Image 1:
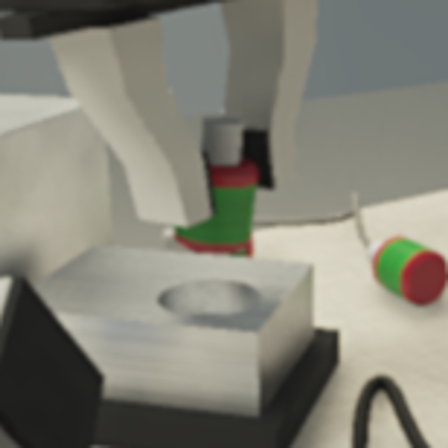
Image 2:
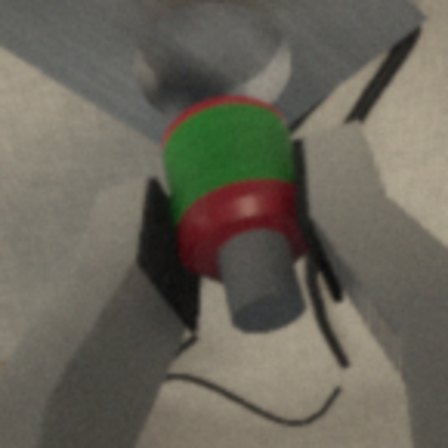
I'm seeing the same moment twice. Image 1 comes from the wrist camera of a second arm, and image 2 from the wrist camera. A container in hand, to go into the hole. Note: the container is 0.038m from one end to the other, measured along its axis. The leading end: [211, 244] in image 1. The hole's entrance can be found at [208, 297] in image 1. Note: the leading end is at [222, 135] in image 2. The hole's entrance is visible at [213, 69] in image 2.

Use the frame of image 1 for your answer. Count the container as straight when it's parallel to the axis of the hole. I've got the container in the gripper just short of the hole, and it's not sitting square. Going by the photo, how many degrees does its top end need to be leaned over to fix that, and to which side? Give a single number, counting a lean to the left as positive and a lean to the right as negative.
7°
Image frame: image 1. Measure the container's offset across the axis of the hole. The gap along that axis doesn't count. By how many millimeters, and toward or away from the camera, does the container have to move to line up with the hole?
1.7 mm away from the camera.
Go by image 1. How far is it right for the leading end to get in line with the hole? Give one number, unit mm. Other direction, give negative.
-1.5
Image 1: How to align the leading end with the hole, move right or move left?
left
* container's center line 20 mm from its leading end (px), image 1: [217, 181]
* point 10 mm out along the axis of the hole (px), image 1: [207, 266]
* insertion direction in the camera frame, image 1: [0.01, 0.96, 0.27]
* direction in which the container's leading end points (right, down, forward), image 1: [-0.11, 0.96, 0.25]
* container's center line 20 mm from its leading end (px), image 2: [244, 220]
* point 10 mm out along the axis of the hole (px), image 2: [216, 101]
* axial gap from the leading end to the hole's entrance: 17.5 mm
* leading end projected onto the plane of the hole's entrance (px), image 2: [216, 77]
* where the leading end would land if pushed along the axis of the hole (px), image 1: [213, 298]
